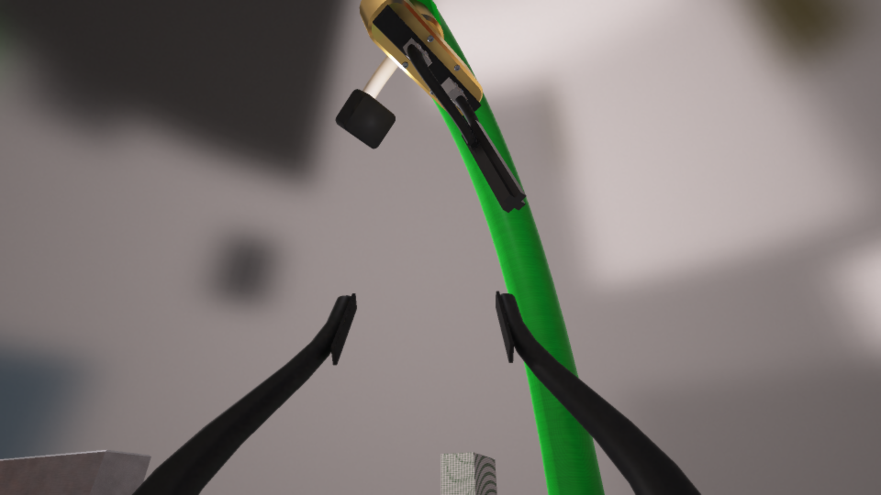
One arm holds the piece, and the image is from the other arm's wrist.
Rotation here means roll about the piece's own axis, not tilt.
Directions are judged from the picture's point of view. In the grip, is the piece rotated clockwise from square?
No
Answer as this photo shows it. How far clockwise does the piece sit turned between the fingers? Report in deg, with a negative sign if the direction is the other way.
-7.7
